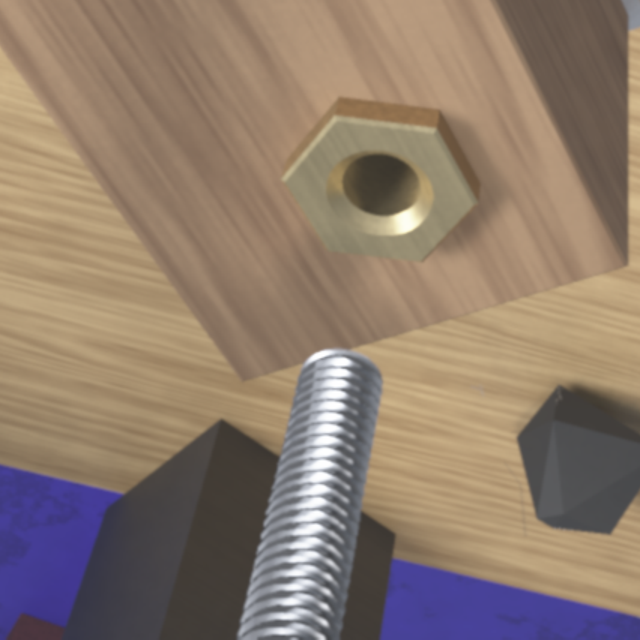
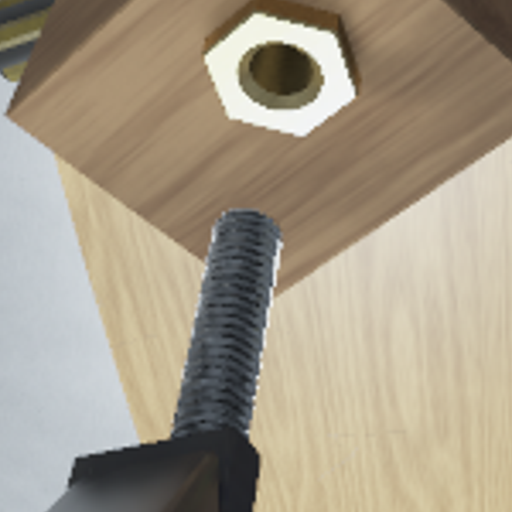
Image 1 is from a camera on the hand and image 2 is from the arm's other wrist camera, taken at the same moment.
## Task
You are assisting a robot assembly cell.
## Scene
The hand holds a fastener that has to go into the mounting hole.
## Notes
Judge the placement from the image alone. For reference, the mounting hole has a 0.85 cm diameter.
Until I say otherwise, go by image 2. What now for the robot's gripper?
It's lined up and straight, so slide it straight in.
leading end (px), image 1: (341, 377)
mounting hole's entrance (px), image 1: (379, 193)
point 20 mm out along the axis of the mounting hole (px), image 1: (354, 316)
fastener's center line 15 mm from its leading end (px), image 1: (317, 497)
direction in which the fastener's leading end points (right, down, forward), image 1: [0.00, -0.59, 0.80]
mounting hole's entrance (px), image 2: (279, 76)
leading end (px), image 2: (248, 231)
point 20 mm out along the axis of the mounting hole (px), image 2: (258, 180)
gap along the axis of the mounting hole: 28.6 mm
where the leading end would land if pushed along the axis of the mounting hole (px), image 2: (280, 76)
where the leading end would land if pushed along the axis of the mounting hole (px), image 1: (379, 194)
